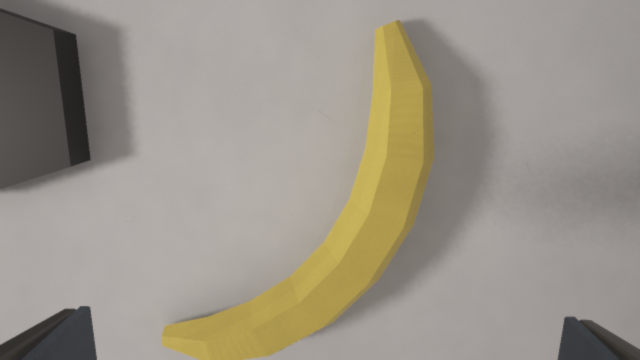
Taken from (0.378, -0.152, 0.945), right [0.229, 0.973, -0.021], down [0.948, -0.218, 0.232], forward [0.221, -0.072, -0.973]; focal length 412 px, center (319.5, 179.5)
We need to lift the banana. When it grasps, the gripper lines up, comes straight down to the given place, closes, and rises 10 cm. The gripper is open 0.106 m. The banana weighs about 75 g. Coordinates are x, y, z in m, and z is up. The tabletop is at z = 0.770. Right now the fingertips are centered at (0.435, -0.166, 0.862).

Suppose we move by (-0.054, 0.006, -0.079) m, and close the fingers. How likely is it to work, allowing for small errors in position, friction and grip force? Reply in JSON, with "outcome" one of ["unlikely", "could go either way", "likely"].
{"outcome": "could go either way"}
